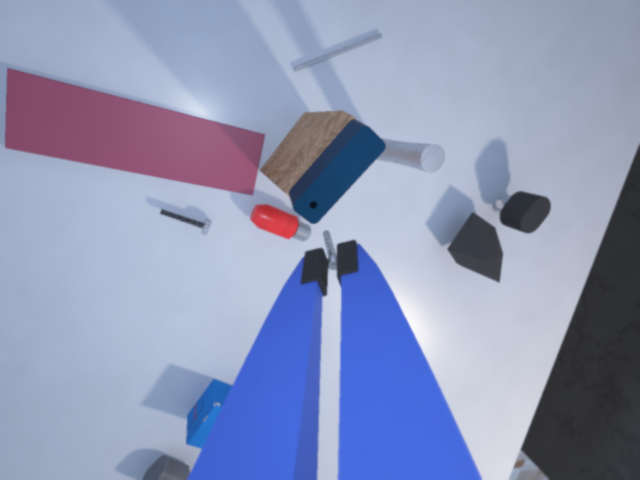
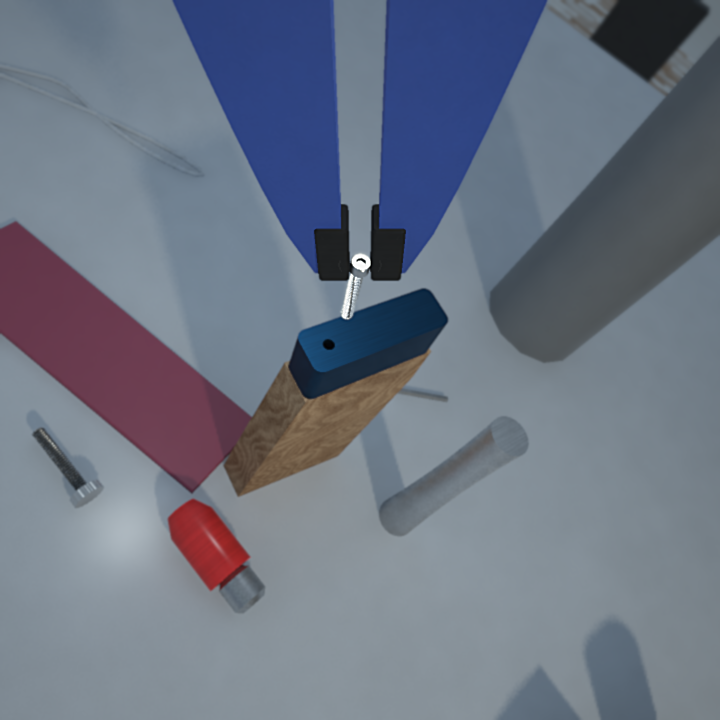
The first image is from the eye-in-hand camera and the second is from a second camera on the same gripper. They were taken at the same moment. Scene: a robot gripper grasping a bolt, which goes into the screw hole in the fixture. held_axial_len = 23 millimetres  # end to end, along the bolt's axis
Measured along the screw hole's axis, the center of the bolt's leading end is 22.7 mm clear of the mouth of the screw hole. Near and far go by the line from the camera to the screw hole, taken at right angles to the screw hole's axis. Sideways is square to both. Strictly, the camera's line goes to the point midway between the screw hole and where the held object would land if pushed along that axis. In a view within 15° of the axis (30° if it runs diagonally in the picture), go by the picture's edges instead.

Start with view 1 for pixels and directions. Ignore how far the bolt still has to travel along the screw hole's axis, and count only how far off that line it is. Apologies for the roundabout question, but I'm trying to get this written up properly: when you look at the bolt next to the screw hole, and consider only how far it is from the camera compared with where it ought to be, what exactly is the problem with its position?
It's too far from the camera

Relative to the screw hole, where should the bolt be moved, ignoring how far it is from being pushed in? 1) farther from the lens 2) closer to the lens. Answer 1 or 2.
2

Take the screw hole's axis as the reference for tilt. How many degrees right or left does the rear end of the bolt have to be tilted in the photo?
5.3° right.

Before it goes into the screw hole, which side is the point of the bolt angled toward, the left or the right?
It's angled toward the right.

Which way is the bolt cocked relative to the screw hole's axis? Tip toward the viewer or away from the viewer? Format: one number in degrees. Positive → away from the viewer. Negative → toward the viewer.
-1.2
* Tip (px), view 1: (326, 233)
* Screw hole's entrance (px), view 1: (313, 205)
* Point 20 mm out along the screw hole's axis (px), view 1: (322, 222)
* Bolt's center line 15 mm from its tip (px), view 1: (331, 252)
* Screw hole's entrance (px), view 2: (328, 344)
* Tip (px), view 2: (346, 314)
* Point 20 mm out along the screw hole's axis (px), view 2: (344, 308)
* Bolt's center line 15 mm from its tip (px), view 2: (355, 282)
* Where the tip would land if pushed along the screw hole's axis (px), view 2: (328, 355)
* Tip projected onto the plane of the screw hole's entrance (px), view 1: (316, 211)

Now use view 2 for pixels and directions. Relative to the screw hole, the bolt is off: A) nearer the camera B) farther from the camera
A

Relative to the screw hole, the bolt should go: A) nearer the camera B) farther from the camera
B
